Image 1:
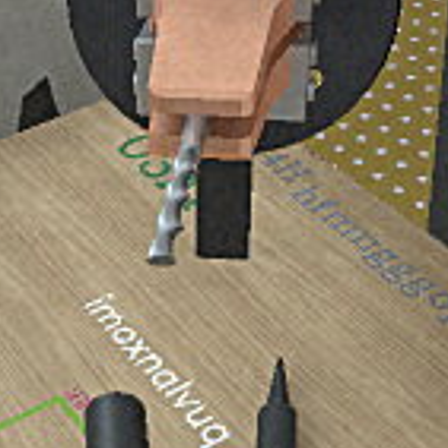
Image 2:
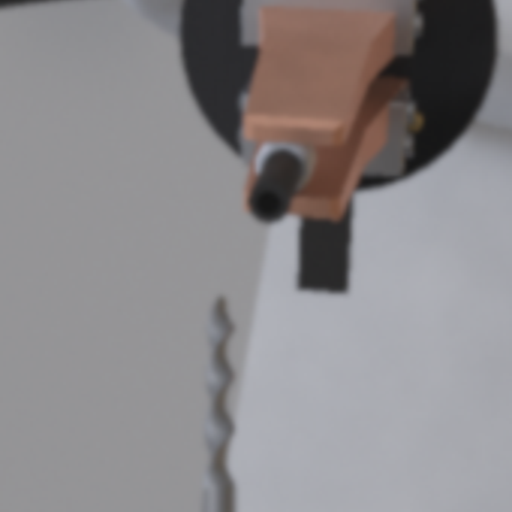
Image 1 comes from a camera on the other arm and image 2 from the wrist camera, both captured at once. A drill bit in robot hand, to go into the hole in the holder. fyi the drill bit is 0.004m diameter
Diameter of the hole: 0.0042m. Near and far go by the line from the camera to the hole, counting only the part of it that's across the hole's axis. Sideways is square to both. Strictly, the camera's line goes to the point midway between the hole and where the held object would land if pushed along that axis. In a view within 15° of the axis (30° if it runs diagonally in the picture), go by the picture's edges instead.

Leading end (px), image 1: (161, 261)
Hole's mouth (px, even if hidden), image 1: (115, 413)
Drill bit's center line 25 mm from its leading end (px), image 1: (181, 183)
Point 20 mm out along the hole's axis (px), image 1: (108, 301)
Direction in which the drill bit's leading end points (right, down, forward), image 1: [-0.15, 0.43, -0.89]
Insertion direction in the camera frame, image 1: [0.05, 0.59, -0.81]
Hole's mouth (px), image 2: (268, 203)
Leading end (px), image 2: (221, 306)
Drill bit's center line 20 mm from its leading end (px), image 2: (220, 401)
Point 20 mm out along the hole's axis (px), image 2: (248, 252)
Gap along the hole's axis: 0.0240 m
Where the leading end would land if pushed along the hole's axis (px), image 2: (248, 241)
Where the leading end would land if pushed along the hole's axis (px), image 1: (177, 392)
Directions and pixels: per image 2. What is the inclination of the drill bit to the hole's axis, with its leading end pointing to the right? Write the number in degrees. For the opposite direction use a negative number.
-14
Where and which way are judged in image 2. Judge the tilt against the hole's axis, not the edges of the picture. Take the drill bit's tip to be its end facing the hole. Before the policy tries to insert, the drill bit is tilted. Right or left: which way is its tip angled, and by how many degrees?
Left, 14 degrees
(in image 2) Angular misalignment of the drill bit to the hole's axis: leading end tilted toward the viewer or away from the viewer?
Toward
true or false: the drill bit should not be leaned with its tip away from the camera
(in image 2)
false
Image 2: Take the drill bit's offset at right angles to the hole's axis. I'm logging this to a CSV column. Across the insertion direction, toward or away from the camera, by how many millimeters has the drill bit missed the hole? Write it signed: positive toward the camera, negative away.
-7.7
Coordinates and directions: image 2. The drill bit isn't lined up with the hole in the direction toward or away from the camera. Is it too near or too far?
Too far
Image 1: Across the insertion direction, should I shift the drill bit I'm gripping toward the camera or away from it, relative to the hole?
I should shift it away from the camera.
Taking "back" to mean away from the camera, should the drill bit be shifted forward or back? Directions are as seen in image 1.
back
